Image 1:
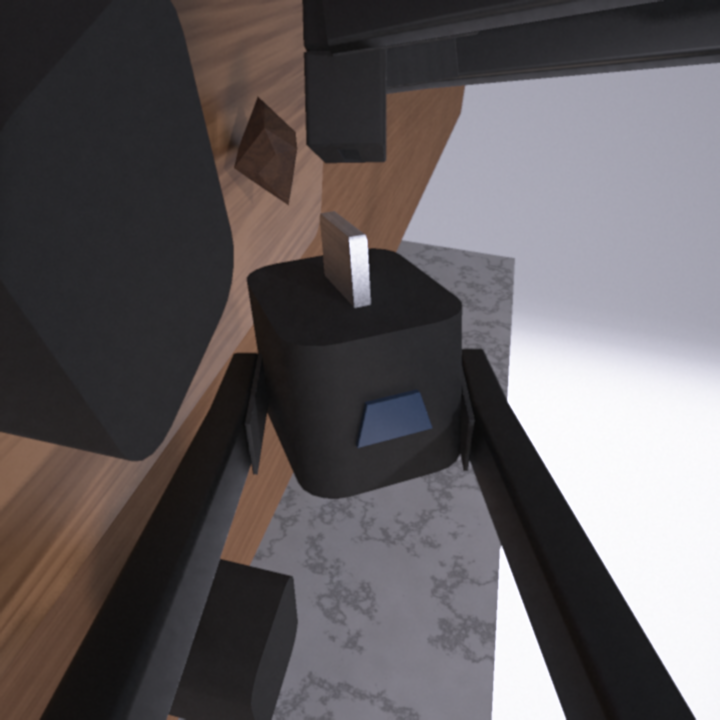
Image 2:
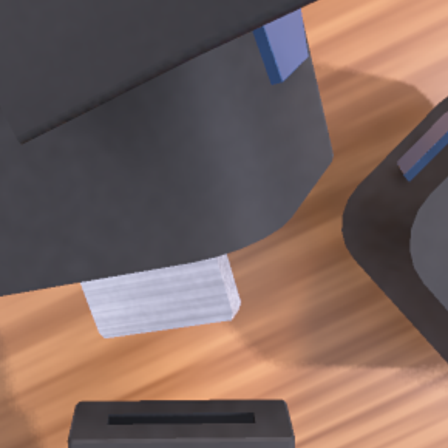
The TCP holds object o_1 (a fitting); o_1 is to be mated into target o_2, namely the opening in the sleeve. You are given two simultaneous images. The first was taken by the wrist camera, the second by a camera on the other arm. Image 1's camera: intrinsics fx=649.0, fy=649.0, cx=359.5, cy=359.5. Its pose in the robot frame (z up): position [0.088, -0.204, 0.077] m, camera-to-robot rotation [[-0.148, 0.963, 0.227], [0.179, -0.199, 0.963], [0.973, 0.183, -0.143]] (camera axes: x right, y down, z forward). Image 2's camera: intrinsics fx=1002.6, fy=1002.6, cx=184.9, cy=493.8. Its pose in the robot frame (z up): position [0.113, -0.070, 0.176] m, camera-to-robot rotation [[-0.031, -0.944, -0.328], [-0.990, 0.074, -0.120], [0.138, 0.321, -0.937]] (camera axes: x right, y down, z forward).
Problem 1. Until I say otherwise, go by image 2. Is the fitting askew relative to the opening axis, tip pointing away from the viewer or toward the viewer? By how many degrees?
Away, 2 degrees

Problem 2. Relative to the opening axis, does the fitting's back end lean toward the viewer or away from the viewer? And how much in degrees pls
Toward, 2 degrees

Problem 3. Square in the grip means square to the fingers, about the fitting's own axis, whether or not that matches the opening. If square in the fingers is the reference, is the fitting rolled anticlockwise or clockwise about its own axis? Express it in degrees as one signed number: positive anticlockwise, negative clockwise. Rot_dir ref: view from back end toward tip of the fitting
-19

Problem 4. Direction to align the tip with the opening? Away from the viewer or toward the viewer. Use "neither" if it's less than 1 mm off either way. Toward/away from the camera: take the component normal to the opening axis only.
Toward

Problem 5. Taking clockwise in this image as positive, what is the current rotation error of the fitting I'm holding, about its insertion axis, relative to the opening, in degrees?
+22°

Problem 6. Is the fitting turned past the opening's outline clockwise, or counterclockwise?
clockwise

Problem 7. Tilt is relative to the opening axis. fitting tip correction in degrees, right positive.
-17

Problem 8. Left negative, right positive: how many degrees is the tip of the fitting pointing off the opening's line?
17°

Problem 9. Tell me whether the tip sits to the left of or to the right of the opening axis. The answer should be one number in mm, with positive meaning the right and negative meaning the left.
-1
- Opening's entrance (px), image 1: [350, 155]
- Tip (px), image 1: [341, 223]
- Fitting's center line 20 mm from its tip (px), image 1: [348, 321]
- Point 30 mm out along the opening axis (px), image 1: [353, 321]
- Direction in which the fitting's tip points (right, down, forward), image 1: [-0.06, -0.88, -0.47]
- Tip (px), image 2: [170, 324]
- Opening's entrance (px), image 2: [181, 418]
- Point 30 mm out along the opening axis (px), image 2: [178, 176]
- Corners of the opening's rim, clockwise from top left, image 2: [108, 413], [253, 412], [255, 423], [106, 424]
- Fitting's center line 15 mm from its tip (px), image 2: [131, 208]
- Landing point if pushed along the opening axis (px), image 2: [171, 412]
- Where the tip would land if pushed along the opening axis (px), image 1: [340, 156]

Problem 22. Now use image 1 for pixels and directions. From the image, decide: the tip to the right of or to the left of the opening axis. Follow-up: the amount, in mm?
Left, 2 mm

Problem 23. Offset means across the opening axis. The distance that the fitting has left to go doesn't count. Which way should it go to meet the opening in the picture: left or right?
Right

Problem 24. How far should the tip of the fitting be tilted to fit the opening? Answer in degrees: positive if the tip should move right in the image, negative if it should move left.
+3°

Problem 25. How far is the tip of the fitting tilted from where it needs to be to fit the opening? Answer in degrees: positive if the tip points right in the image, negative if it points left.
-3°
